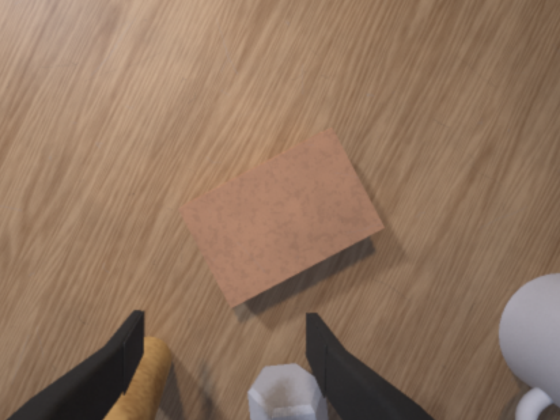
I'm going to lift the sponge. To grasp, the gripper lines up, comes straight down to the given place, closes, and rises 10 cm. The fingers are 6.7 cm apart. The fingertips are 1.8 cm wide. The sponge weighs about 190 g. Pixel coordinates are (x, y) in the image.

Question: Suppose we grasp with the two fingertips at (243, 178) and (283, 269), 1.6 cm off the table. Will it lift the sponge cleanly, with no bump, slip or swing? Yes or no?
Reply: No
